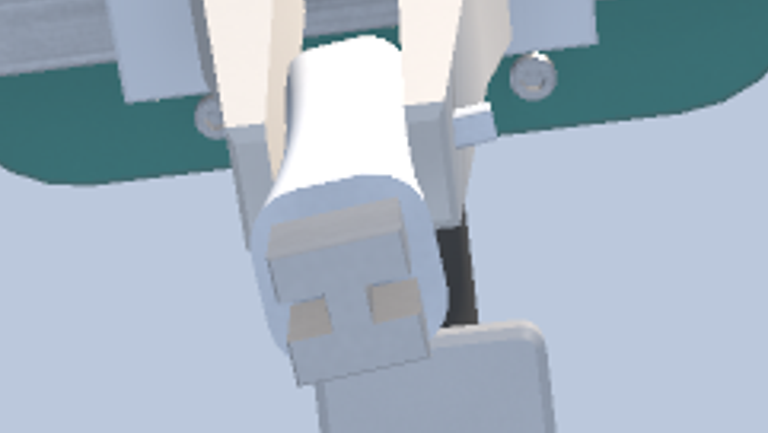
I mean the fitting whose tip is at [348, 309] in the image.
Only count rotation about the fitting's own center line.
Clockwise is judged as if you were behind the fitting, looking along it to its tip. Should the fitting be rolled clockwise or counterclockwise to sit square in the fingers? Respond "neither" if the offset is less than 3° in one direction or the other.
Counterclockwise
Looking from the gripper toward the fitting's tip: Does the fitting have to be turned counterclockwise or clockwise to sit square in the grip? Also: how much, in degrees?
6° counterclockwise
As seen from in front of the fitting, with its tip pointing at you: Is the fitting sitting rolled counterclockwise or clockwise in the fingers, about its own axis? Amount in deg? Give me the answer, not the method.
6° counterclockwise
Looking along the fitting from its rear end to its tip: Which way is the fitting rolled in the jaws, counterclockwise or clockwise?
Clockwise
